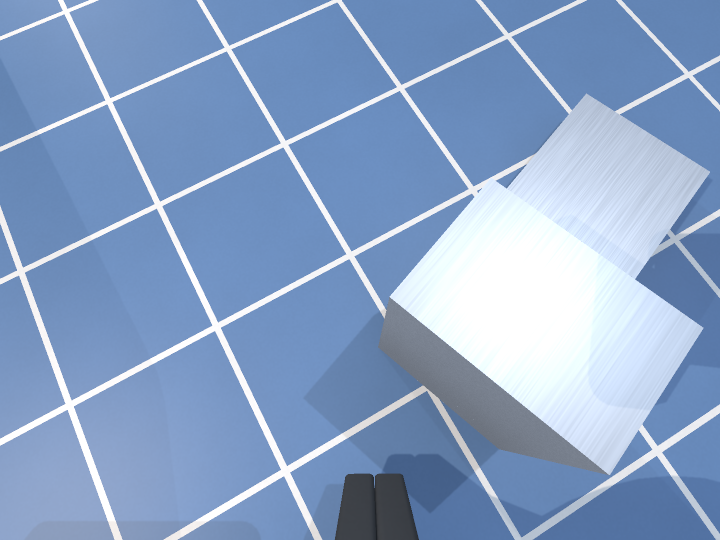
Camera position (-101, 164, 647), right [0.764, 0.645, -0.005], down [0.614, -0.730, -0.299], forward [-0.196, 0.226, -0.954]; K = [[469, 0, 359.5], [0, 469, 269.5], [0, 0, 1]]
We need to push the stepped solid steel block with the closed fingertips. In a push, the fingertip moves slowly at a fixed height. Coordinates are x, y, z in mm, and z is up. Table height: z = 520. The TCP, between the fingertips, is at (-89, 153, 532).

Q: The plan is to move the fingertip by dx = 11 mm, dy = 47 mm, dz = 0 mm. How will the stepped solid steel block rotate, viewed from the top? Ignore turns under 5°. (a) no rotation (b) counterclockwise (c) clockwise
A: b
